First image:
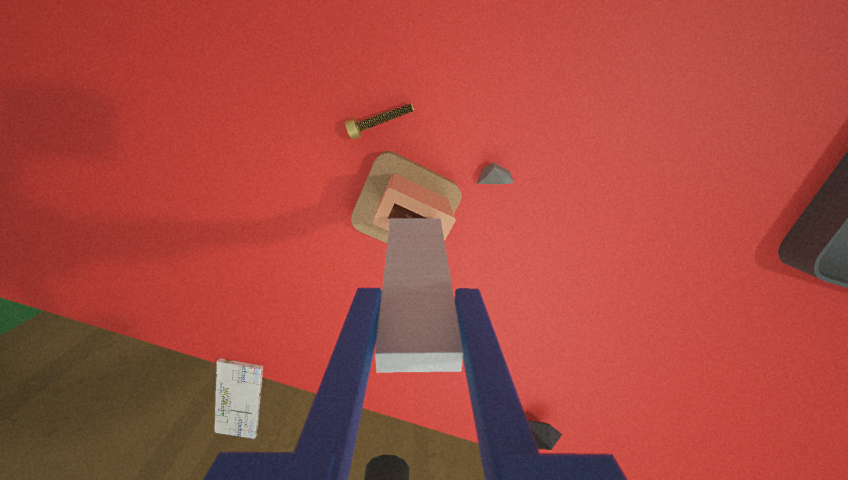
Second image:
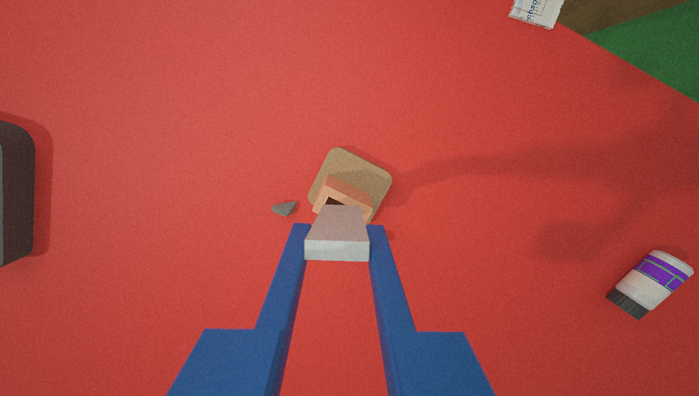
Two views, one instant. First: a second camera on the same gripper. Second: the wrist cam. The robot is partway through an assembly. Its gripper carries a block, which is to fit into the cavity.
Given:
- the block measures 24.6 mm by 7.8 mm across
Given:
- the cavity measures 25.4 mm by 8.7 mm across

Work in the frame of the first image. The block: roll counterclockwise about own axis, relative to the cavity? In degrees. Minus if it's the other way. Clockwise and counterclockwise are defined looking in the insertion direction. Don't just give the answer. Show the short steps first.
Across its tip, its midline runs from (390, 225) to (440, 225)
Matched to the cavity, that would run from (392, 215) to (437, 234)
So it's rolled about 25° counterclockwise
Answer: +25
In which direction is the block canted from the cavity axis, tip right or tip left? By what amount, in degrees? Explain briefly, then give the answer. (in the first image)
Tip at (415, 225)
50 mm back along its center line: (417, 288)
If it were straight, that would be at (414, 271)
The difference has a component of 2.8 px right
At about 2.75 px/mm, that's 2.8 / 2.75 = 1.0 mm
Its rear end leans asin(1.0 / 50) = 1° that way, so its tip points left
Answer: 1 deg left
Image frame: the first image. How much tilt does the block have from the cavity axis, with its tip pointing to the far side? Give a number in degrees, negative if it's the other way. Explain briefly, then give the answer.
Tip at (415, 225)
50 mm back along its center line: (417, 288)
If it were straight, that would be at (414, 271)
The difference has a component of 18.0 px to the far side
At about 2.44 px/mm, that's 18.0 / 2.44 = 7.4 mm
Its rear end leans asin(7.4 / 50) = 9° that way, so its tip points to the near side
Answer: -9
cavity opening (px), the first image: (414, 221)
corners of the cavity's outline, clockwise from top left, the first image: (394, 203), (440, 224), (432, 238), (387, 218)
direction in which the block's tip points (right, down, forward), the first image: [-0.03, -0.50, 0.87]
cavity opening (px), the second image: (342, 209)
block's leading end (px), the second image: (341, 210)
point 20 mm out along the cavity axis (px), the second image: (342, 220)
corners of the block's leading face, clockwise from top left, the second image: (323, 204), (360, 205), (359, 217), (323, 215)
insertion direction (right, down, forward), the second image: [-0.01, -0.28, 0.96]
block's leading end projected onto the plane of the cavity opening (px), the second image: (341, 208)
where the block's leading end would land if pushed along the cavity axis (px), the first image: (415, 222)
